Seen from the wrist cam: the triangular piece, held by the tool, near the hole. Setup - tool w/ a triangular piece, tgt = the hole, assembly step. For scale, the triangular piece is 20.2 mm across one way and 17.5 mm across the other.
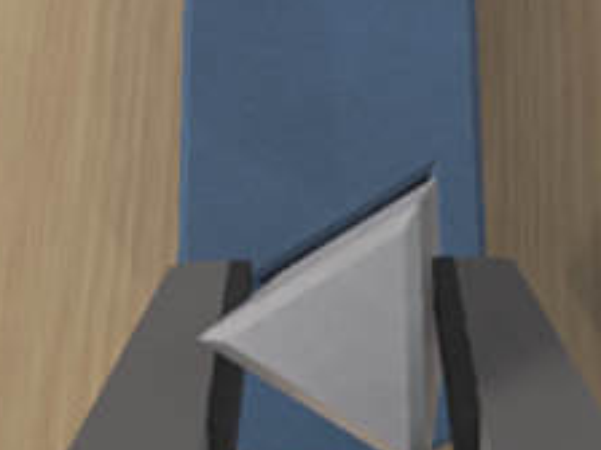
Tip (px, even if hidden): [387, 269]
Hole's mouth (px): [374, 278]
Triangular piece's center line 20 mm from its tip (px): [372, 295]
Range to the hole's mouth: 15.0 cm
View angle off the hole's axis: 3 deg

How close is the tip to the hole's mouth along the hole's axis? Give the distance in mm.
Can't tell exactly when looking along the axis: probably 8 to 24 mm. A look from the side would settle it.
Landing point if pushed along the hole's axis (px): [384, 265]

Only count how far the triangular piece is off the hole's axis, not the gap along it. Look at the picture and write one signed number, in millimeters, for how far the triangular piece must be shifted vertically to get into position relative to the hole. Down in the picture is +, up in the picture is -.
+1.6 mm

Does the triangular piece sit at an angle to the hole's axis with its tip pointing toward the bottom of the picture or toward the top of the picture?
Up
